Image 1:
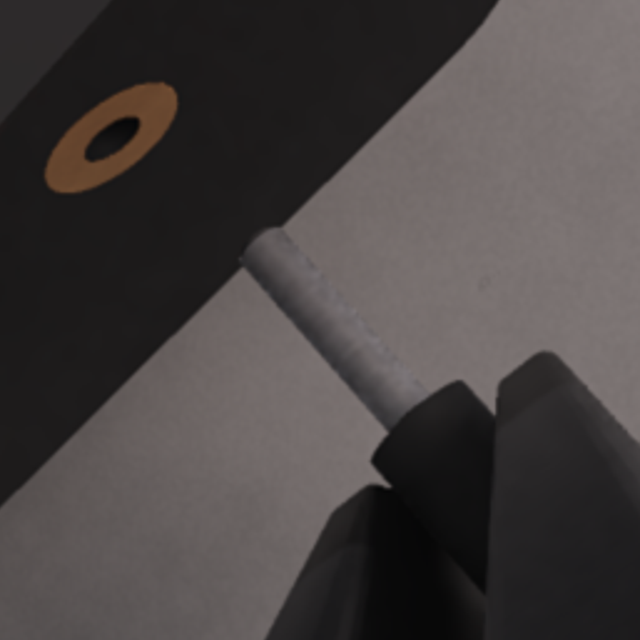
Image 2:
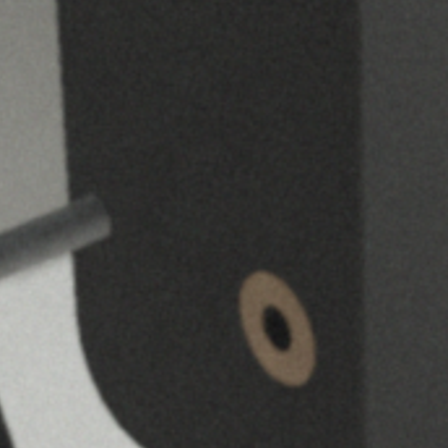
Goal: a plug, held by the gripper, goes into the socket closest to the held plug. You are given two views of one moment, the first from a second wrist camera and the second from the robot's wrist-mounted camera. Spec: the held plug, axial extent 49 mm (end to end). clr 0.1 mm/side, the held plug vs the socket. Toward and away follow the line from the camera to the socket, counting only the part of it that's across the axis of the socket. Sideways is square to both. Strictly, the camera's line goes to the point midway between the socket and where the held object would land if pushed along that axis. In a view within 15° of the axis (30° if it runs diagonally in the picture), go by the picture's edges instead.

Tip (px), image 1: (256, 241)
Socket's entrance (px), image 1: (112, 138)
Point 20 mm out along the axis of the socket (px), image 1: (300, 387)
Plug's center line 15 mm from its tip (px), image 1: (389, 391)
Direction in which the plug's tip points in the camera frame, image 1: [-0.62, -0.69, 0.37]
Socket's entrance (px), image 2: (276, 328)
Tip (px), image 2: (102, 213)
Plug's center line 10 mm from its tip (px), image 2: (12, 250)
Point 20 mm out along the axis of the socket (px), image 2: (83, 405)
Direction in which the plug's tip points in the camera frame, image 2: [0.86, -0.26, 0.44]
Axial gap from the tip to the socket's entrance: 0.40 cm
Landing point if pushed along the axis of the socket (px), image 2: (138, 201)
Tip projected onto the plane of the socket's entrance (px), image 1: (225, 200)
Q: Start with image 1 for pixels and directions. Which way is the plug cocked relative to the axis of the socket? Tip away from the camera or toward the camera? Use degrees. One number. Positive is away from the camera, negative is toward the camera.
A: 1.4
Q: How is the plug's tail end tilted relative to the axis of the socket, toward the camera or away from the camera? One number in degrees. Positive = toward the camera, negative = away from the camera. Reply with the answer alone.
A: 1.4
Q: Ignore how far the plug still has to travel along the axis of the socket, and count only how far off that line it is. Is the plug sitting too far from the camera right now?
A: Yes
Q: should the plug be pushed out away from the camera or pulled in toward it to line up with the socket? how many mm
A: pulled in toward the camera, 20.5 mm
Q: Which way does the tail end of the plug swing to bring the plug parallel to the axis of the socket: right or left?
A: Left
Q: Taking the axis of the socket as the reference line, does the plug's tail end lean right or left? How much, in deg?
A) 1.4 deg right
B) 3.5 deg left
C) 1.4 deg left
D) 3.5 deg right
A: D
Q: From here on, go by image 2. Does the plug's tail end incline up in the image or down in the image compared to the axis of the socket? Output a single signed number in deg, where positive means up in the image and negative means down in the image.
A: -3.2
